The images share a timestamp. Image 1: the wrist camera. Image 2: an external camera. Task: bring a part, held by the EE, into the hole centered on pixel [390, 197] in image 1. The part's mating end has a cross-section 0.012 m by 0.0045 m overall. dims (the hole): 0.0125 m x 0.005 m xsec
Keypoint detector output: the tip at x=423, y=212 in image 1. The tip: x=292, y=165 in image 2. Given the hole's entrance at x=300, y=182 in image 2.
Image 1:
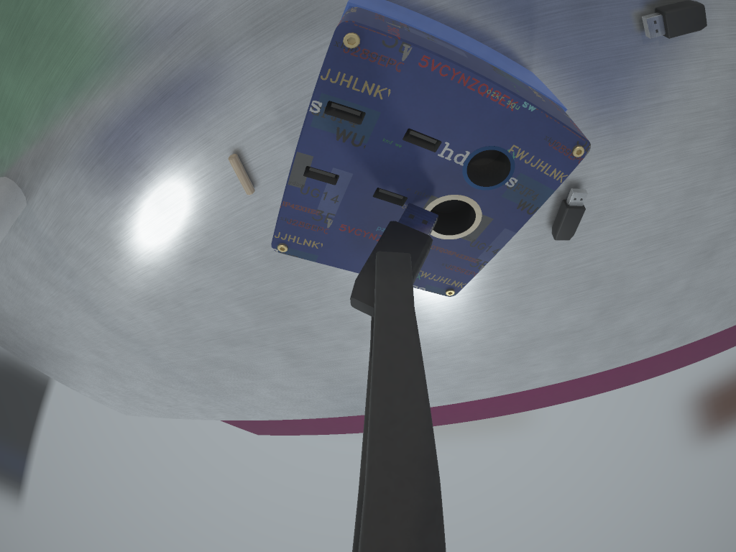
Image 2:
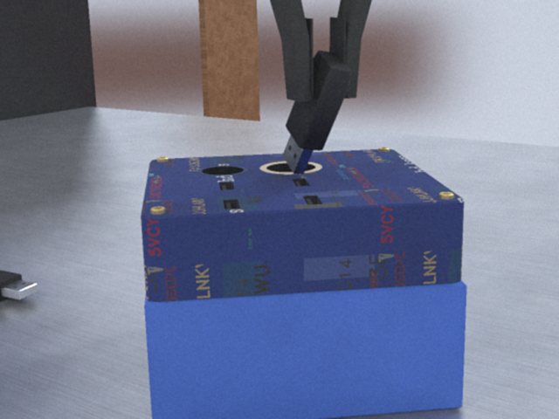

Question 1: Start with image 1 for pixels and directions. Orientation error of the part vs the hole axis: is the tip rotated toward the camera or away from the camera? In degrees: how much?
Toward, 7 degrees
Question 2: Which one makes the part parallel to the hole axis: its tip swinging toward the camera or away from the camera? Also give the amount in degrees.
Away, 7 degrees
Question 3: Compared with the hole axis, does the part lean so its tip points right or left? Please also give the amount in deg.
Right, 26 degrees
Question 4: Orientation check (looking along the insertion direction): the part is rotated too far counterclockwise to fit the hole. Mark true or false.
True
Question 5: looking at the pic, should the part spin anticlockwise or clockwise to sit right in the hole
clockwise
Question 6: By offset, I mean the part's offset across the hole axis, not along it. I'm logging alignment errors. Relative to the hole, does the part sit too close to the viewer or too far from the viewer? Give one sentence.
It sits too far from the viewer.
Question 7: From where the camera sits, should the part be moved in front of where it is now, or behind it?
in front
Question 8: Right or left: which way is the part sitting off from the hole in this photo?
right
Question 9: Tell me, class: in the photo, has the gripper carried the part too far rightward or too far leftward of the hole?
It has carried it too far rightward.
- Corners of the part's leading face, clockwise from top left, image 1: x=409, y=202, x=438, y=214, x=436, y=221, x=408, y=209
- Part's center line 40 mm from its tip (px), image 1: x=375, y=299
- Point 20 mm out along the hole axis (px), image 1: x=390, y=235
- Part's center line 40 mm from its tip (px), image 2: x=330, y=71
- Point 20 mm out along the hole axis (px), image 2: x=299, y=127
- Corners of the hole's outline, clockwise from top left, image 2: x=291, y=178, x=305, y=178, x=310, y=185, x=296, y=186
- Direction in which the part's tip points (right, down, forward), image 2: [-0.32, 0.79, 0.52]
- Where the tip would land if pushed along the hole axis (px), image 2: x=292, y=175
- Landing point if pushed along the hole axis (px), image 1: x=422, y=205
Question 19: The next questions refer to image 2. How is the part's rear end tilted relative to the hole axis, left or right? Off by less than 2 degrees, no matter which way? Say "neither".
Right
